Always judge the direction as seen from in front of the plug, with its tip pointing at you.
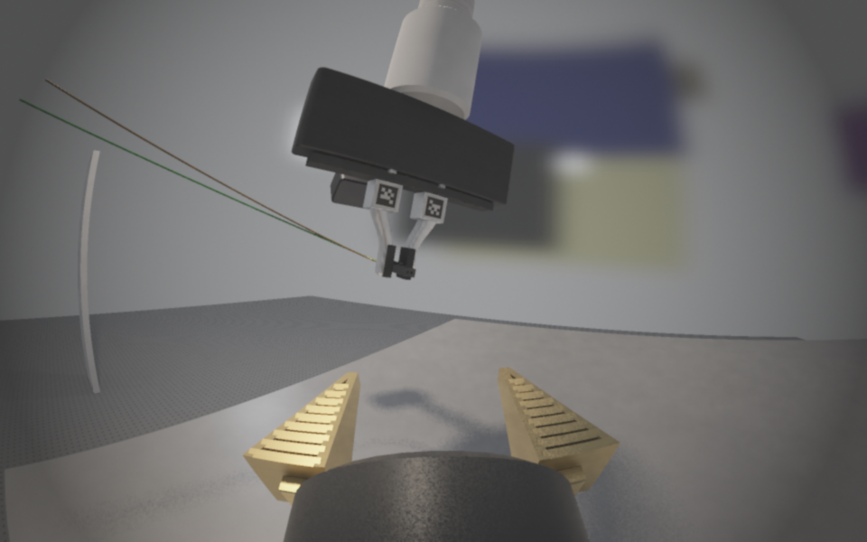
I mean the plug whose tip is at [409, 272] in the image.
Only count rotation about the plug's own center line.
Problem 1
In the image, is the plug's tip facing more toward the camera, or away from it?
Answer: Toward
